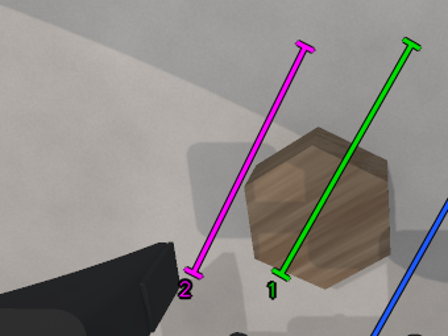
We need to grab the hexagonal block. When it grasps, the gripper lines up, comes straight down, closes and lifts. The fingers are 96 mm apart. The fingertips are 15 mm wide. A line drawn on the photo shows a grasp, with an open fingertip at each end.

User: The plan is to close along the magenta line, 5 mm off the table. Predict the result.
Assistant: A finger catches its edge, and pushes it aside.
